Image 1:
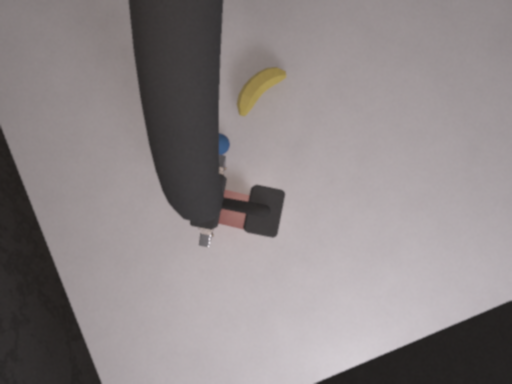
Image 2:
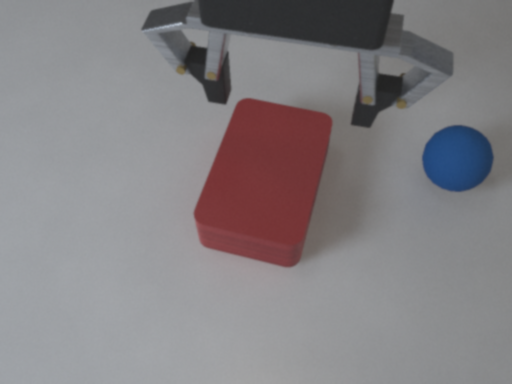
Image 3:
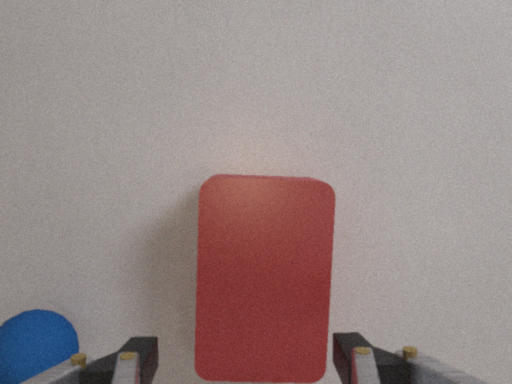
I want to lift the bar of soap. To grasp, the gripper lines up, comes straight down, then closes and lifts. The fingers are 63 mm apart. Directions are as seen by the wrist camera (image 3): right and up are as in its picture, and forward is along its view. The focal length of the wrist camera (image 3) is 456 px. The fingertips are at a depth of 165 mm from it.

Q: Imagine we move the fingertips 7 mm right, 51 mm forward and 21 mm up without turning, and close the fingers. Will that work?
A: Yes

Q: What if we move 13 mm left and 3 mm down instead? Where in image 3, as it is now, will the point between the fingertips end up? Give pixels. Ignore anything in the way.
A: [208, 359]

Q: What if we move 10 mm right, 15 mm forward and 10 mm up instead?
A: [273, 310]

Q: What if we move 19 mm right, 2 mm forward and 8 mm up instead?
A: [298, 326]

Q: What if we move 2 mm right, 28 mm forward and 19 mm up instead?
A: [252, 282]
